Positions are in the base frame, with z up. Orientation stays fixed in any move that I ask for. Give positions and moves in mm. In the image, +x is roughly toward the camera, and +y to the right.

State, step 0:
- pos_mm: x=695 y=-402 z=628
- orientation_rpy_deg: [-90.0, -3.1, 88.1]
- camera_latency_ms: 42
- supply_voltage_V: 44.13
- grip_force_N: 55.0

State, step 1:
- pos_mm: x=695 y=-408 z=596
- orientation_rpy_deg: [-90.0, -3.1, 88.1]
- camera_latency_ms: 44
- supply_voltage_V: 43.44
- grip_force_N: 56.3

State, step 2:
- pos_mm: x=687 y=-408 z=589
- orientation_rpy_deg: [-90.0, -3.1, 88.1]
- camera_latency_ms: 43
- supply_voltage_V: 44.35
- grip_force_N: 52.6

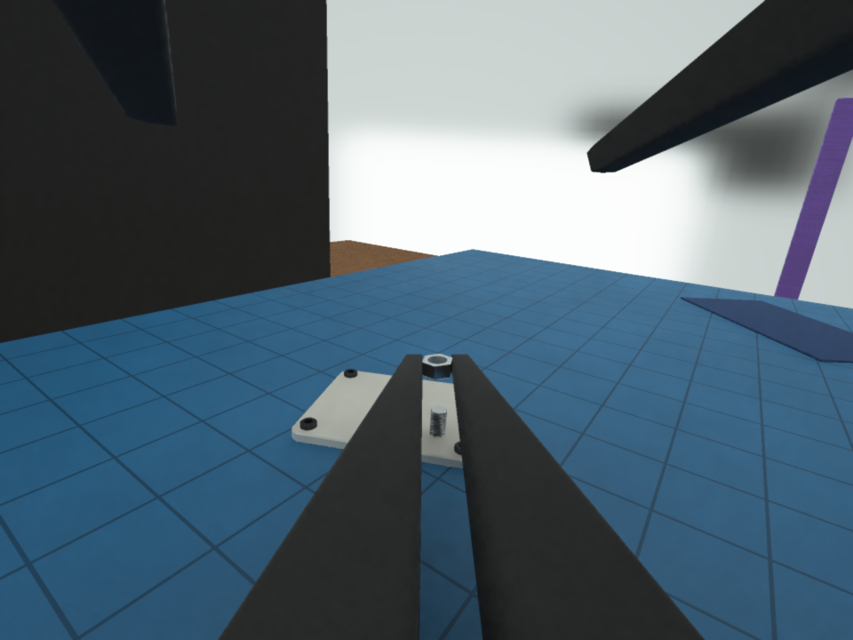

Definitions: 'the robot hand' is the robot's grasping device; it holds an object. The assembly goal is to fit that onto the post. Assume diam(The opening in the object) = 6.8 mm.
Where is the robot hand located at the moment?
x=687 y=-408 z=589
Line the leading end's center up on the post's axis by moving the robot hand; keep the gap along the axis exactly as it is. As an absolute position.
x=687 y=-406 z=589
